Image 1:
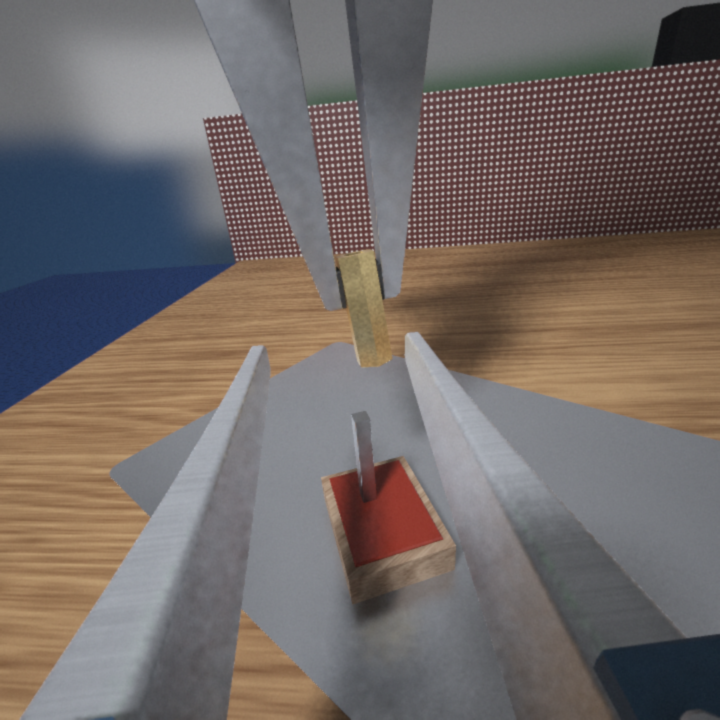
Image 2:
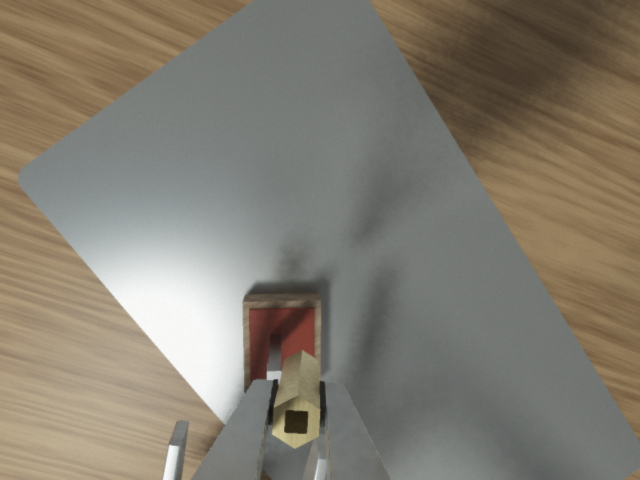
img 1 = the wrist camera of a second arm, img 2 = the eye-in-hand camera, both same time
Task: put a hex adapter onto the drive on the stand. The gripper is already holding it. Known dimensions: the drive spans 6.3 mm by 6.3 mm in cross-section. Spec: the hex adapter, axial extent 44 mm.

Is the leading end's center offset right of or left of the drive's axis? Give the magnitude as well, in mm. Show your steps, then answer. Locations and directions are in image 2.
Leading end at (301,369), drive at (274,378)
Gap along the axis ≈ 16.9 mm
Pushed straight on, it lands at (299,351)
Its miss has a component of 25.7 px right
Scale that way ≈ 2.27 px/mm
Offset = 25.7 / 2.27 = 11.3 mm
Answer: right, 11.3 mm
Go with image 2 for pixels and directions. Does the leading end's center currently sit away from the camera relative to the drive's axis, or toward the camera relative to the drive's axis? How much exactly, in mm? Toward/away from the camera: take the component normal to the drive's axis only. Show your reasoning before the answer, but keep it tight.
Image 2: leading end at (301,369), drive at (274,378)
Image 1: leading end at (374,360), drive at (360,416)
Let g be the gap along the axis, d the offset away from image 2's camera, and s the offset to the right in image 2
s ≈ 11.3 mm
In image 2 it looks -3.4 mm out along the axis: 0.46 g + 0.88 d - 0.06 s = -3.4
In image 1 it looks 22.1 mm out along the axis: 0.82 g - 0.56 d + 0.14 s = 22.1
Solving: g = 16.9 mm, d = -11.9 mm
Answer: toward, 11.9 mm
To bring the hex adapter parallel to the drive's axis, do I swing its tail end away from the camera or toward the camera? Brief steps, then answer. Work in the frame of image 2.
If it were straight, the hex adapter would be seen about 27° from end-on
It's seen about 19° from end-on
Its tail end leans 27 - 19 = 8° toward the camera, so its leading end points away from the camera
Answer: away
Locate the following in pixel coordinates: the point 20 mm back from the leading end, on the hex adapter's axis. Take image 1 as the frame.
(365,314)
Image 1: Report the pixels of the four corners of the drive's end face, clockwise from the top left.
(350,414), (365,410), (370,419), (354,422)
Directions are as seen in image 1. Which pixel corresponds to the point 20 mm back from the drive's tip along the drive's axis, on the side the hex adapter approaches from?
(356,372)
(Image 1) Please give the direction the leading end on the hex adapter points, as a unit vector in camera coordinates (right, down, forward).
[0.19, 0.92, 0.35]
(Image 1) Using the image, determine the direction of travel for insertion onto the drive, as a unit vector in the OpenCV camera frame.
[0.08, 0.89, 0.45]
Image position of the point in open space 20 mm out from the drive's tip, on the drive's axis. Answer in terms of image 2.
(273,403)
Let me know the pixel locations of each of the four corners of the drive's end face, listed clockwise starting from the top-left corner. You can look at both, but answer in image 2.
(266,371), (281,371), (281,384), (267,385)
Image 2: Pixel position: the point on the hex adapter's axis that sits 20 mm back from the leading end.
(299,389)
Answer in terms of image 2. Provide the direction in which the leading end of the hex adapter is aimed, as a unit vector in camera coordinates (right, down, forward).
[-0.02, -0.02, 1.00]
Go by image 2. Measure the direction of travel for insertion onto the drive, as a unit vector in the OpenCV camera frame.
[-0.10, -0.14, 0.99]
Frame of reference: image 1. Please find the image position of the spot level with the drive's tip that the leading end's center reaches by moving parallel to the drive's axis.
(377,395)
